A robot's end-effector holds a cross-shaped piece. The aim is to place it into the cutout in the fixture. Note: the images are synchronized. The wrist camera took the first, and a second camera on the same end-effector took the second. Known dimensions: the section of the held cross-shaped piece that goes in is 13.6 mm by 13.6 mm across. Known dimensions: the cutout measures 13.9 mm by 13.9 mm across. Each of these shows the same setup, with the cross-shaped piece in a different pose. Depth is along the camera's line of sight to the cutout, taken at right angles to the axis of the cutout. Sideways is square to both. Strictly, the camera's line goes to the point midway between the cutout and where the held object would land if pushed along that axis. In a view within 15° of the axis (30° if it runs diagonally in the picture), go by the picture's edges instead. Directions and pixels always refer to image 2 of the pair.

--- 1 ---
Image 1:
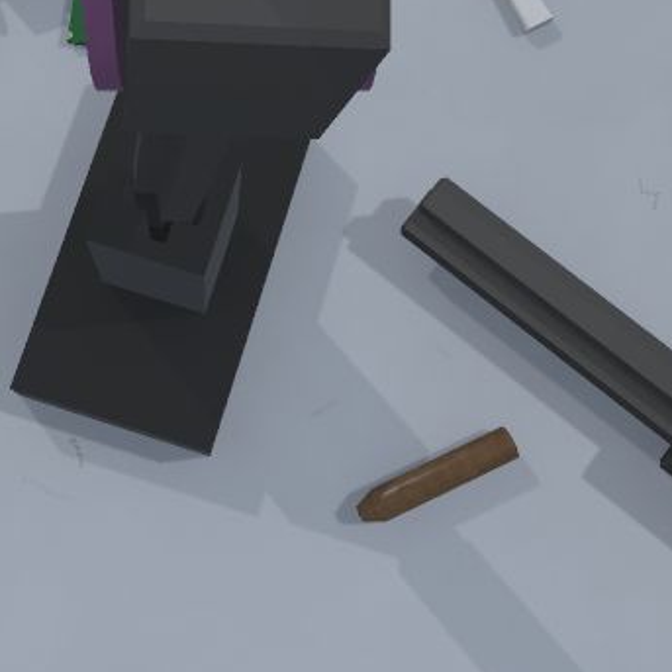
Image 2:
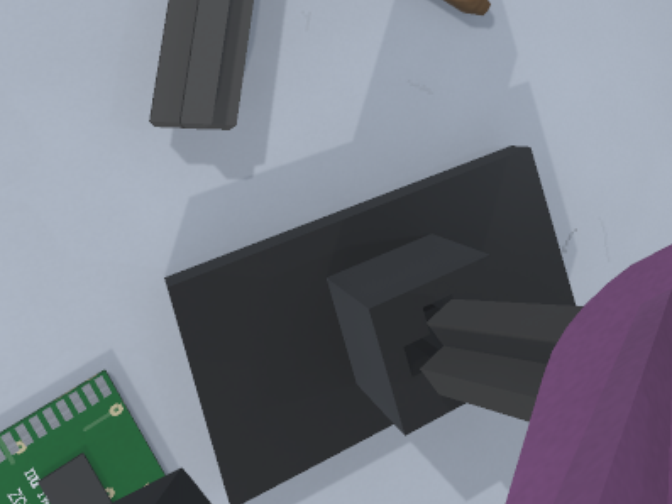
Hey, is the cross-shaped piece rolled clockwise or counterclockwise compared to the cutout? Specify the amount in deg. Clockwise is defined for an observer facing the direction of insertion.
Counterclockwise, 18°

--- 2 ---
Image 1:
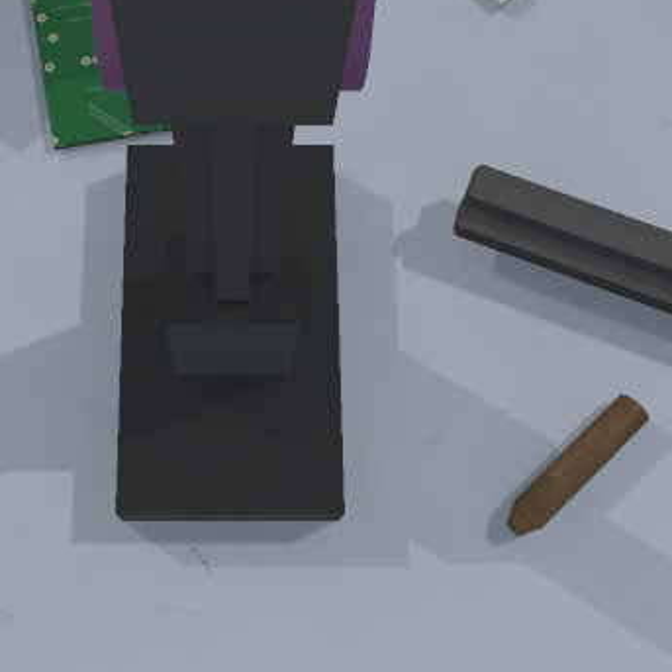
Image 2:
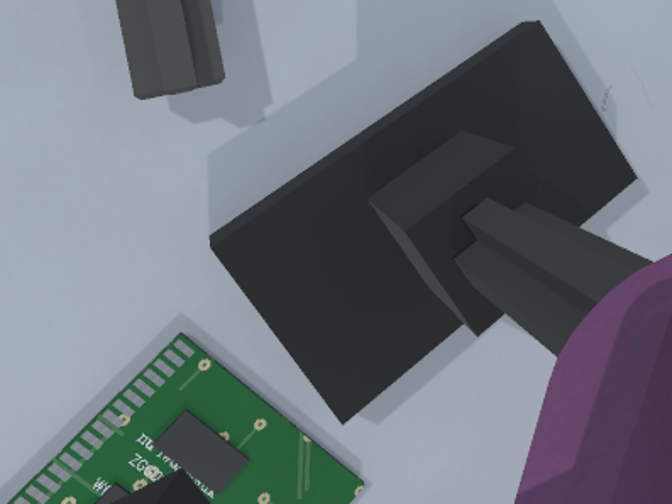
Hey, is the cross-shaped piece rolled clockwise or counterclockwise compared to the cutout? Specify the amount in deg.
0°

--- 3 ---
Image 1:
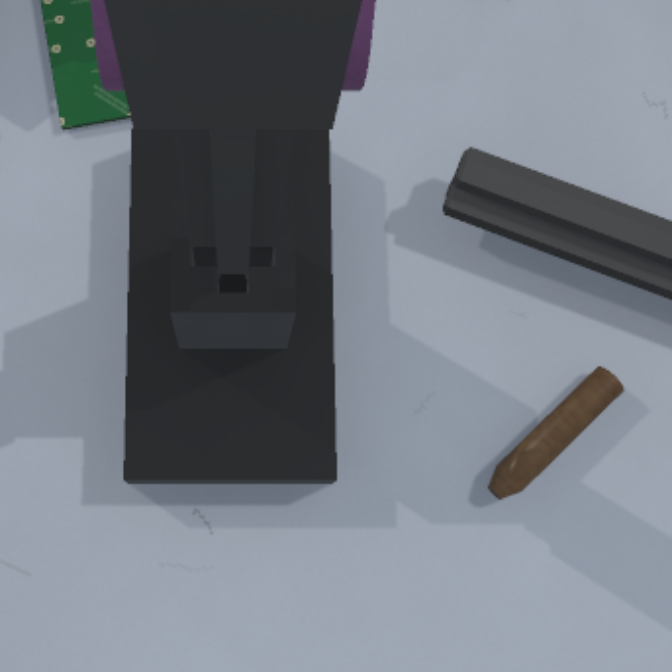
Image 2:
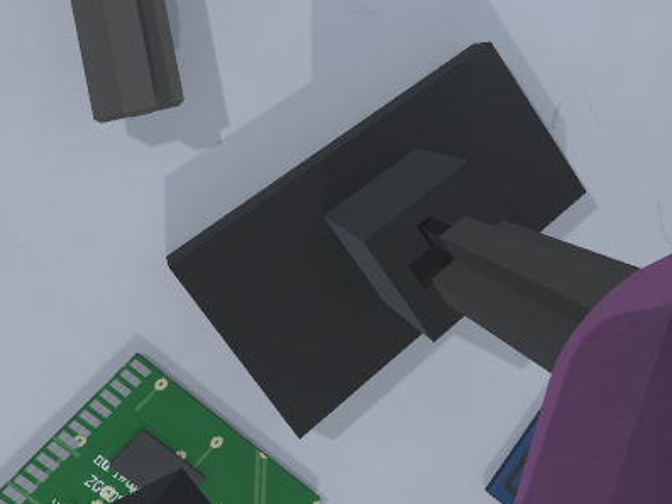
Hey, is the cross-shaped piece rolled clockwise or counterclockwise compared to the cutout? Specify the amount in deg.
0°
